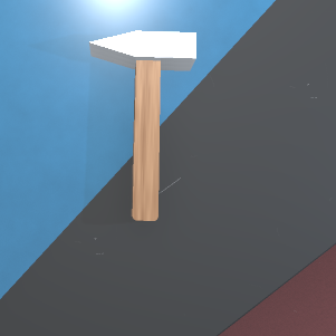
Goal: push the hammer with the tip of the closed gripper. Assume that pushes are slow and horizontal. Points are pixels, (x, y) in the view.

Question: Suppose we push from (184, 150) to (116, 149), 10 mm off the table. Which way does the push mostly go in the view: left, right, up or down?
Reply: left

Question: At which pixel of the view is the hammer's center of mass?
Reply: (151, 59)

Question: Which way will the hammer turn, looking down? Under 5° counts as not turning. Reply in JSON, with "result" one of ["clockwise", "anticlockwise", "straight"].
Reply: {"result": "clockwise"}
